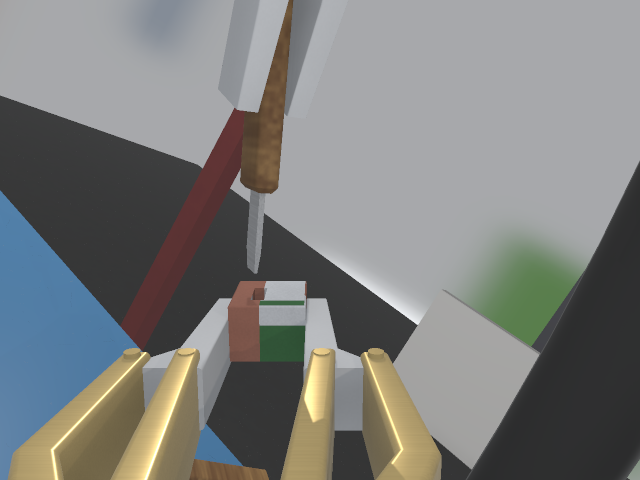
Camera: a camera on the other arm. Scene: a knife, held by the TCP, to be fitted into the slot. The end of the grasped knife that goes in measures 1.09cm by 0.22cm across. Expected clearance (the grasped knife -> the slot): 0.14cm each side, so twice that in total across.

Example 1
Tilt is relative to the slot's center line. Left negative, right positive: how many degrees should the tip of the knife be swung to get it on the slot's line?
6°
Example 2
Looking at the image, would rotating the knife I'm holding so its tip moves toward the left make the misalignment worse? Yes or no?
Yes
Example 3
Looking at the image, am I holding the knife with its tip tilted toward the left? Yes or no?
Yes
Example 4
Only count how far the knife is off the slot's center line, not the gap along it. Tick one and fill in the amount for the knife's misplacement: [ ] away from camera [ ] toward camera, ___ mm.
Away from camera, 3.1 mm
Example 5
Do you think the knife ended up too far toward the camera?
No
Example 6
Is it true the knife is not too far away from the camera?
No
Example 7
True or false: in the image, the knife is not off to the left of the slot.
False
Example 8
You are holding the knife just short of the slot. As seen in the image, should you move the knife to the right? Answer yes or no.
Yes
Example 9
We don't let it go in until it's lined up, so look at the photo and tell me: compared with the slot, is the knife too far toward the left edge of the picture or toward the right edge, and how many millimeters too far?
Toward the left edge, 2.4 mm
